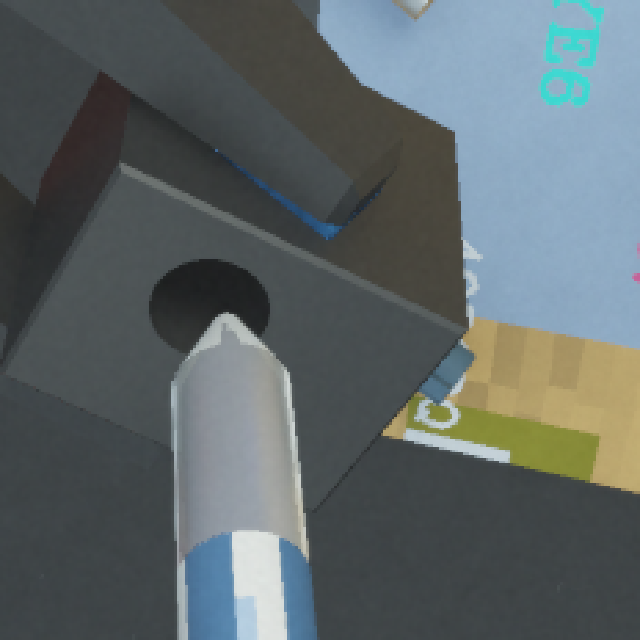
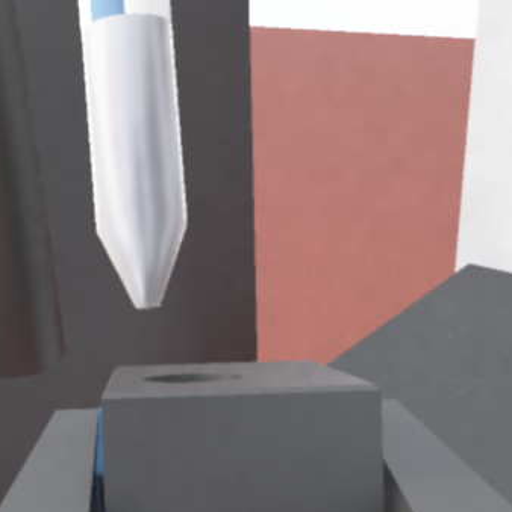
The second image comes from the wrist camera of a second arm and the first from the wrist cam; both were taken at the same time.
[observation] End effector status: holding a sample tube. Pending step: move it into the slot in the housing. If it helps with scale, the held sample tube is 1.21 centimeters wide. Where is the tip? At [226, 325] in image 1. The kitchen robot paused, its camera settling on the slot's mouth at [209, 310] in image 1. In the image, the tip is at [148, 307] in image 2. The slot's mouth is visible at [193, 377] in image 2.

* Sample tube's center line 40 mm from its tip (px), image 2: [125, 15]
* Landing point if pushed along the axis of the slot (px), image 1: [230, 271]
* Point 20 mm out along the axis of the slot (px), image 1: [198, 425]
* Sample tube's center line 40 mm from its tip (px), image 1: [244, 596]
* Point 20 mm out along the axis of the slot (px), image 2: [188, 229]
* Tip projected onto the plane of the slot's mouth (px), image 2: [150, 379]
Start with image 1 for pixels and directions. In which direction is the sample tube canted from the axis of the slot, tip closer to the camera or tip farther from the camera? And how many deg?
0°
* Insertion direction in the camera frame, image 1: [0.12, -0.73, 0.67]
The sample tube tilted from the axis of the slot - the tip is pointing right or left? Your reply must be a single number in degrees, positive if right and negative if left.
-5
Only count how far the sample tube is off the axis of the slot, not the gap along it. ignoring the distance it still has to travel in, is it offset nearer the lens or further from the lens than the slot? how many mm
nearer the lens, 5.4 mm
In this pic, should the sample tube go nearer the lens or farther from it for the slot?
Farther
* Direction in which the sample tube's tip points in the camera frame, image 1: [0.03, -0.74, 0.68]
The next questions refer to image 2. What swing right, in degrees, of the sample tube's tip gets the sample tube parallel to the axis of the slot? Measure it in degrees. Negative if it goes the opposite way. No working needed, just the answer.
-2
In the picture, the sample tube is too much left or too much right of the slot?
Too much left
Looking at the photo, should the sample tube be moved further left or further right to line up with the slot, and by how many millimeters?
Further right, 5.7 mm
